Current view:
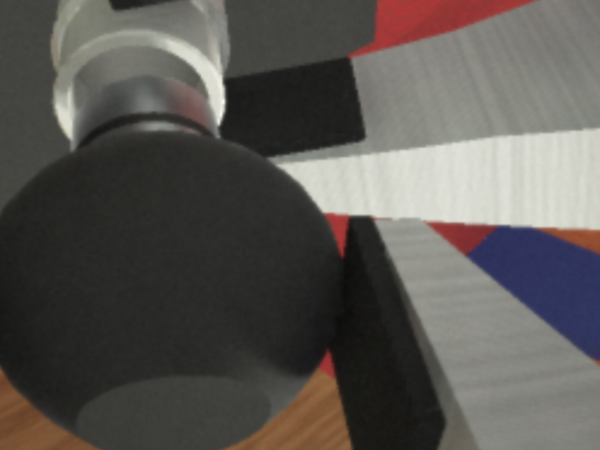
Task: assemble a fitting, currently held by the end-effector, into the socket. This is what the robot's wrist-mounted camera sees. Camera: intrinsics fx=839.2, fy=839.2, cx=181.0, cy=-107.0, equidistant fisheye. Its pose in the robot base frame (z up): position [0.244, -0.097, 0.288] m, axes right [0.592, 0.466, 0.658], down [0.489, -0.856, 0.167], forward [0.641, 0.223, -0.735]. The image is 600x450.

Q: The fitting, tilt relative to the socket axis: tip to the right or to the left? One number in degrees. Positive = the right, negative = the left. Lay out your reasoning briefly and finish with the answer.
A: Tip at (144, 128)
30 mm back along its center line: (165, 342)
If it were straight, that would be at (140, 325)
The difference has a component of 26.2 px to the right
At about 11.0 px/mm, that's 26.2 / 11.0 = 2.4 mm
Its back end leans asin(2.4 / 30) = 5° that way, so its tip points to the left
Answer: -5
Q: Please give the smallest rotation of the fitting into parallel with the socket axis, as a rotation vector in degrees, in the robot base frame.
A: [0, -6, -4]
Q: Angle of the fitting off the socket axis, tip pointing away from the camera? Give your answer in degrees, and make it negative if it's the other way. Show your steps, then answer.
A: Tip at (144, 128)
30 mm back along its center line: (165, 342)
If it were straight, that would be at (140, 325)
The difference has a component of 18.6 px further from the camera
At about 6.51 px/mm, that's 18.6 / 6.51 = 2.9 mm
Its back end leans asin(2.9 / 30) = 6° that way, so its tip points nearer to the camera
Answer: -6
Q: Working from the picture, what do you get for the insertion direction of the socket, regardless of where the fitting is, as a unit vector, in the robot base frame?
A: [0.40, 0.51, -0.76]
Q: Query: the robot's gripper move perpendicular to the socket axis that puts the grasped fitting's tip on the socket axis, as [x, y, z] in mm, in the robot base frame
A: [-0.4, -0.4, -0.5]
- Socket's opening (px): (138, 105)
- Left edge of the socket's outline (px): (67, 102)
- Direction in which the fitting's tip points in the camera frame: [-0.10, -0.46, 0.88]
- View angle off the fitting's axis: 43°
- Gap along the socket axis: 4.7 mm
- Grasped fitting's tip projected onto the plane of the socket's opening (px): (144, 104)
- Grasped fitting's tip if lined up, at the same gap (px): (137, 128)
